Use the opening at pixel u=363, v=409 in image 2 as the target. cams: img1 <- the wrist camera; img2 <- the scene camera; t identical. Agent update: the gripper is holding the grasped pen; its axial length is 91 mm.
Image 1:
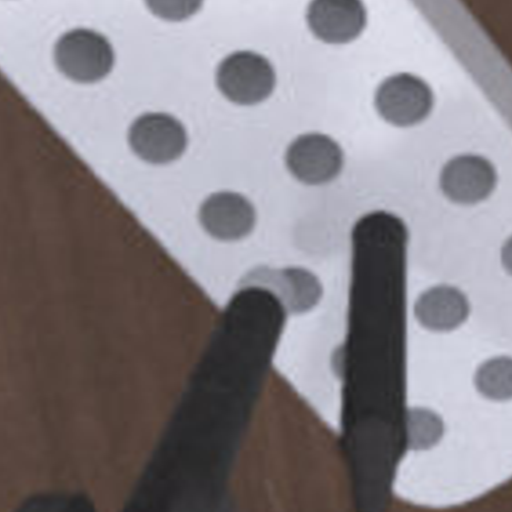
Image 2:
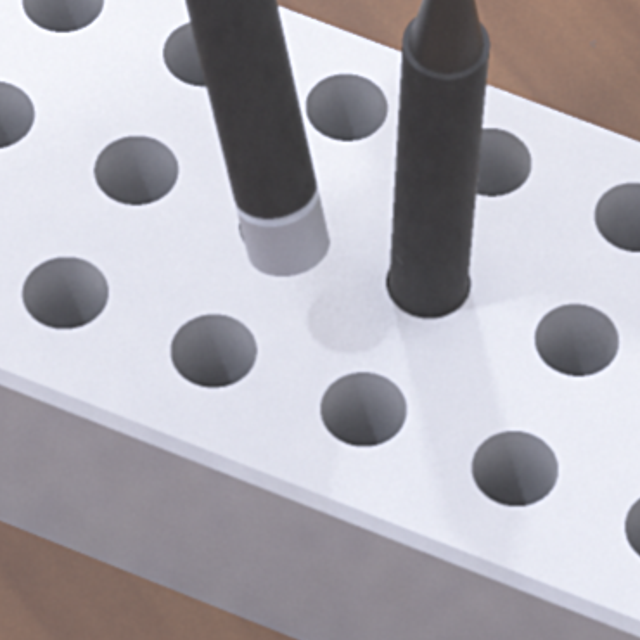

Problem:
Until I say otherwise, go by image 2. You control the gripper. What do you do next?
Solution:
Swing the grasped pen's back end 10° to the right and 12° toward the viewer, pivoting on its leading end. Shift the grasped pen 8.0 mm to the right and 8.7 mm toward the viewer. Then slide it straight in.
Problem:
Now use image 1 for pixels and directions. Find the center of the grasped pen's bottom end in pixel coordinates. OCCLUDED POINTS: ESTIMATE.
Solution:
(265,292)
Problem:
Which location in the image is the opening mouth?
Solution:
(294,291)
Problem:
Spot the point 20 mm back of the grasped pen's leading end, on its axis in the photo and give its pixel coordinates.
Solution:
(240,351)
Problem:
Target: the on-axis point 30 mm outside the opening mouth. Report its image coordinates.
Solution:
(273,430)
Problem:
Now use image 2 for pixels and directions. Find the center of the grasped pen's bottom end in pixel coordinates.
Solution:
(290,253)
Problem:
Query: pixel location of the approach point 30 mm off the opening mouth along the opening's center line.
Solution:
(371,254)
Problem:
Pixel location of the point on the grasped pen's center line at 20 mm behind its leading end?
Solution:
(256,109)
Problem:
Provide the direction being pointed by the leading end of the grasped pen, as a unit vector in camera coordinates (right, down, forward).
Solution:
[0.09, 0.68, 0.73]
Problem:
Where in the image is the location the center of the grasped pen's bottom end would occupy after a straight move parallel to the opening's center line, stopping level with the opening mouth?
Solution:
(289,335)
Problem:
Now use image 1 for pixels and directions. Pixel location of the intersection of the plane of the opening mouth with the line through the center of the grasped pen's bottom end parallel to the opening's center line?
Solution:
(277,228)
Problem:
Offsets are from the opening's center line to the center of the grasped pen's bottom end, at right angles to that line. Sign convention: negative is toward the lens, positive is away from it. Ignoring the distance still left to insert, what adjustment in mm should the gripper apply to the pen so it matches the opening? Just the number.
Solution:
11.0
